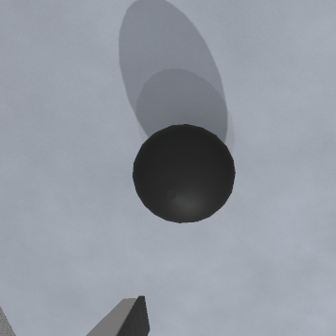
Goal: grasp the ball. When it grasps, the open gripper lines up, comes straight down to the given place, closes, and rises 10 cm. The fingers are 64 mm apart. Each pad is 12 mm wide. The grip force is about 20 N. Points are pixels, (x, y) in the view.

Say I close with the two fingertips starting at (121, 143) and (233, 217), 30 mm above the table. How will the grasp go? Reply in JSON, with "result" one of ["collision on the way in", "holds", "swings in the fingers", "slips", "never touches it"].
{"result": "holds"}
